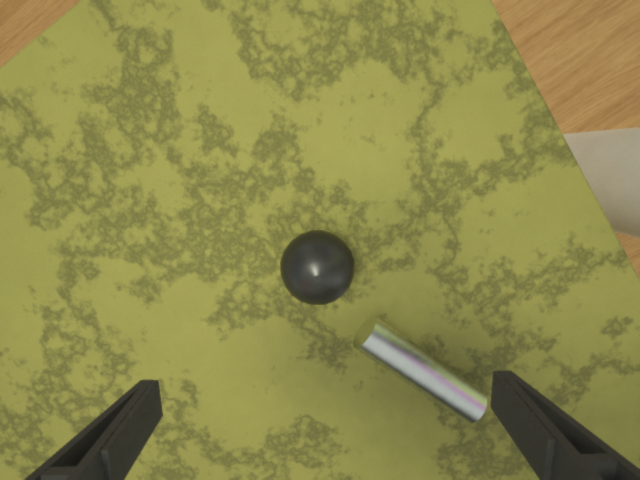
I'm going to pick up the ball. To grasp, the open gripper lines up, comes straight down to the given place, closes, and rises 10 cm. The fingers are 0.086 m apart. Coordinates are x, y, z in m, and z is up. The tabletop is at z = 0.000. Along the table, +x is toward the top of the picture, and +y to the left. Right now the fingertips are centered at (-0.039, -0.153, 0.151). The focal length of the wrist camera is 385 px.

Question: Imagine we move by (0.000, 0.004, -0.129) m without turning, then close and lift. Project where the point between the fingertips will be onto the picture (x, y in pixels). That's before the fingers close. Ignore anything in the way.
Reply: (316, 260)

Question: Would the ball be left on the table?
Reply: No.
